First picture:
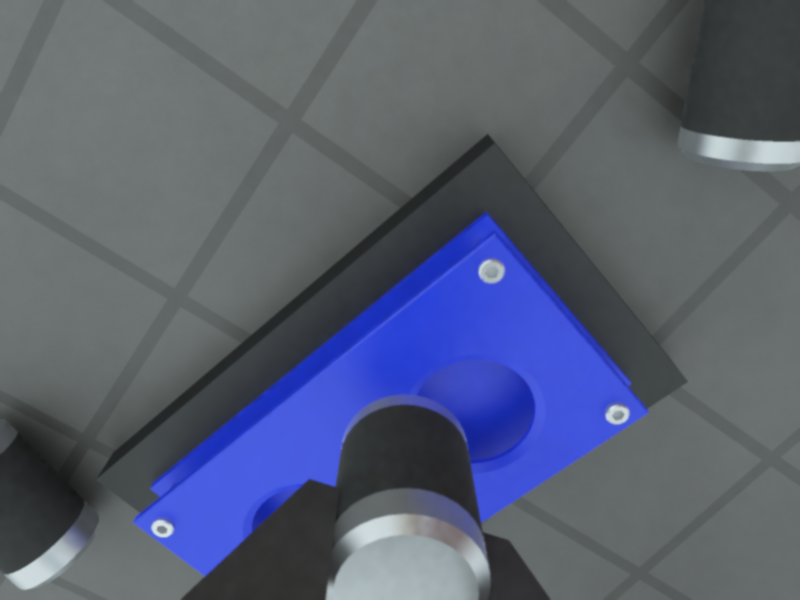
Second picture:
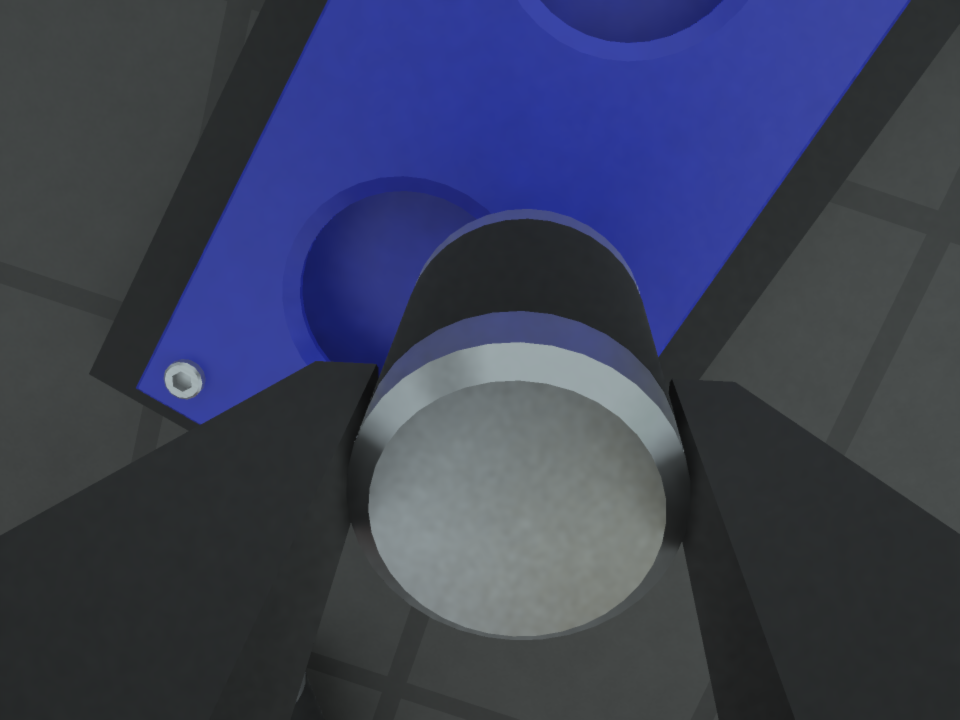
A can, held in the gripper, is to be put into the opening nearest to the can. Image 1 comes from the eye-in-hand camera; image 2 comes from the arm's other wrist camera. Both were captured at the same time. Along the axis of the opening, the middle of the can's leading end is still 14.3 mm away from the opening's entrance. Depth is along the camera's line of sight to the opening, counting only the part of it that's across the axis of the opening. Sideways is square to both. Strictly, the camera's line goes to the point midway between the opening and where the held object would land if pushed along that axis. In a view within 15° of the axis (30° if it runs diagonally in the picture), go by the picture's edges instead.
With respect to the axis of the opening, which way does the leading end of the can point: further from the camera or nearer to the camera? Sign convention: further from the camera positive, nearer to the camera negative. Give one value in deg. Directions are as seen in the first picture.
5
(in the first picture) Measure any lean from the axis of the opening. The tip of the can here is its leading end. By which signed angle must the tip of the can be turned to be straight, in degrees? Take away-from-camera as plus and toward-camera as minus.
-5°
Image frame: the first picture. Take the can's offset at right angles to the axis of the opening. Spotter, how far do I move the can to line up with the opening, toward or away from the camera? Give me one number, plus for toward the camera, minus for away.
-4.3 mm
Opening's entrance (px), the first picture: (474, 416)
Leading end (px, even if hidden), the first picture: (404, 445)
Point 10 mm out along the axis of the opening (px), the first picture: (479, 442)
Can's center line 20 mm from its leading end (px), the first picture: (405, 505)
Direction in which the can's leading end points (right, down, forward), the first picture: [0.00, -0.33, 0.94]
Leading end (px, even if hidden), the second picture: (525, 316)
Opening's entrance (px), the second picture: (404, 302)
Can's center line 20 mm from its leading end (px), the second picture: (522, 391)
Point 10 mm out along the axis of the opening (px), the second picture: (390, 324)
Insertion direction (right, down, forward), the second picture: [0.10, -0.32, 0.94]
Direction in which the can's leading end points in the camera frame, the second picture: [0.07, -0.39, 0.92]
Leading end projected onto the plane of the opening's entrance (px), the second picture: (531, 285)
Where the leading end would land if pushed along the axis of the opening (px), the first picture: (403, 407)
